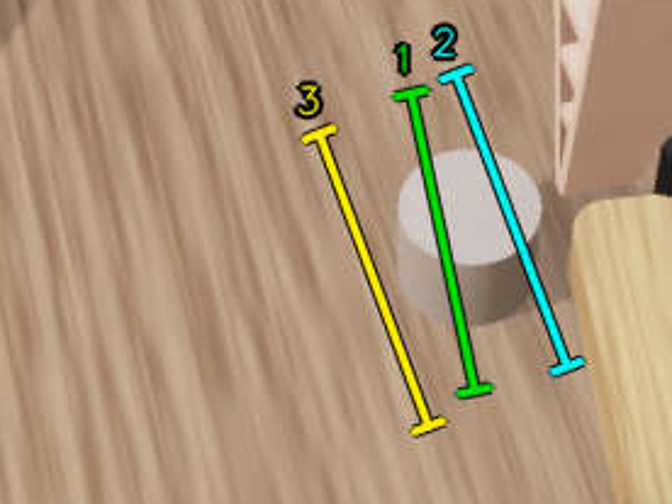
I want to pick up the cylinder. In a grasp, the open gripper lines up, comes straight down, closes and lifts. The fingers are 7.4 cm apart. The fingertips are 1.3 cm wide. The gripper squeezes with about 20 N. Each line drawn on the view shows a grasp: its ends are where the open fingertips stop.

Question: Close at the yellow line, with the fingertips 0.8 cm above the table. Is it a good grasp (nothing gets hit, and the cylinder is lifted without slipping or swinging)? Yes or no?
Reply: No
